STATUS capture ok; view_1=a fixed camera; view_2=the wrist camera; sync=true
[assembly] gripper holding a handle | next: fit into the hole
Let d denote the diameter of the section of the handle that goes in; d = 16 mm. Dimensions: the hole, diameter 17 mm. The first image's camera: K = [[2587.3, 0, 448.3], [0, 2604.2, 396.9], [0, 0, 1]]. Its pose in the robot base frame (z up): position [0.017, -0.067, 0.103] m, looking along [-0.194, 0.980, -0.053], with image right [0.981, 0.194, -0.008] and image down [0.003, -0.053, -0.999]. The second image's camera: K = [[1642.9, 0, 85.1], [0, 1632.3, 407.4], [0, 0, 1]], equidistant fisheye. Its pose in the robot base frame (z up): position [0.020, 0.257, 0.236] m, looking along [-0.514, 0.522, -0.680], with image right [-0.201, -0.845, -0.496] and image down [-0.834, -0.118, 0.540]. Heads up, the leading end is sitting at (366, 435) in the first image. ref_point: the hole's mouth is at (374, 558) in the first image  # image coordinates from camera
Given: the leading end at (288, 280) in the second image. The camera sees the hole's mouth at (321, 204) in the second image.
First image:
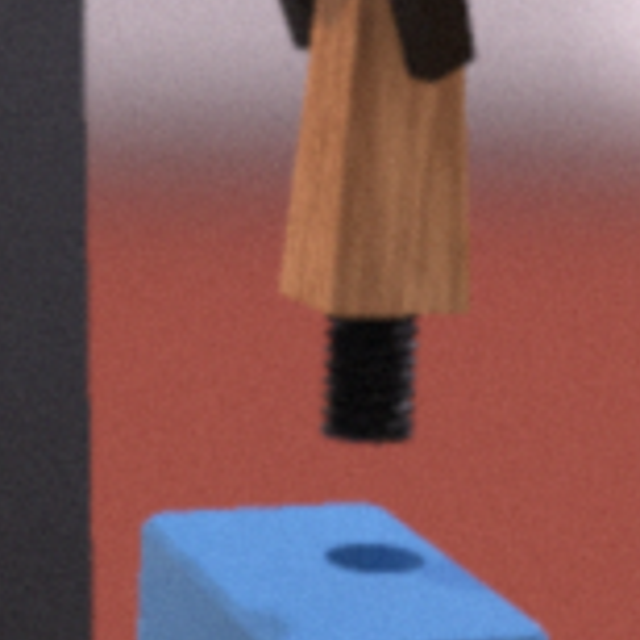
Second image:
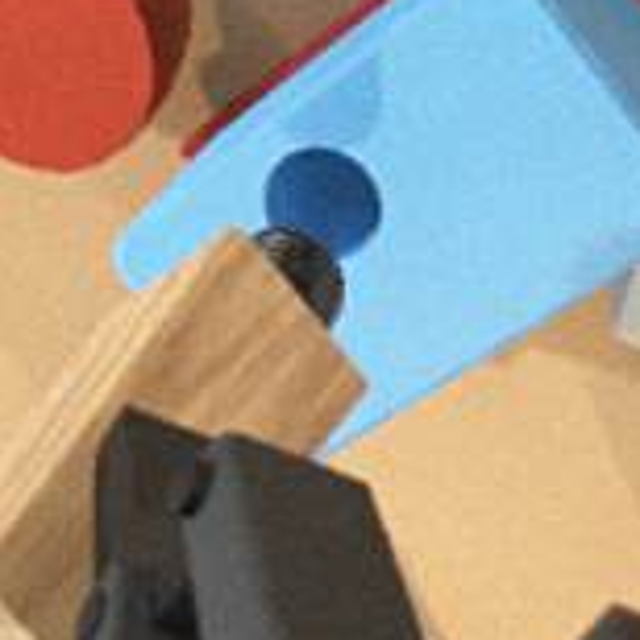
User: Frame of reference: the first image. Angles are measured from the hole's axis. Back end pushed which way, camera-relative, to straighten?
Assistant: Toward the camera.
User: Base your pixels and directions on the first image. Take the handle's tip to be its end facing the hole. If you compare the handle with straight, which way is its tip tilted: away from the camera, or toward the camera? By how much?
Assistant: Toward the camera, 3 degrees
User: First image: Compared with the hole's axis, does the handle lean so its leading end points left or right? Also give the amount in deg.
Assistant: 1° right
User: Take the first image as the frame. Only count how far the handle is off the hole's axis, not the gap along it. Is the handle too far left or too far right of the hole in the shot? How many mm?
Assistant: Left, 2.7 mm
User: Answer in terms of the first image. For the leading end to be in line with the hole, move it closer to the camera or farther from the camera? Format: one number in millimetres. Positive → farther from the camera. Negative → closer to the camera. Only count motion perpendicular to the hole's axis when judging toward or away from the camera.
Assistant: +0.2
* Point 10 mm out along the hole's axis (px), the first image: (378, 500)
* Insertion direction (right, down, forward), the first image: [-0.07, 0.97, 0.23]
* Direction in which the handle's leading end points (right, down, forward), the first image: [-0.06, 0.98, 0.18]
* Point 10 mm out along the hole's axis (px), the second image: (302, 231)
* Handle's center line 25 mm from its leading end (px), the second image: (220, 369)
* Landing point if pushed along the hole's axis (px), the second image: (329, 222)
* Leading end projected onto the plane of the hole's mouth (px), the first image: (358, 557)
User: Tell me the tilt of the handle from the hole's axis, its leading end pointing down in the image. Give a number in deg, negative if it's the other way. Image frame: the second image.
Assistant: -2
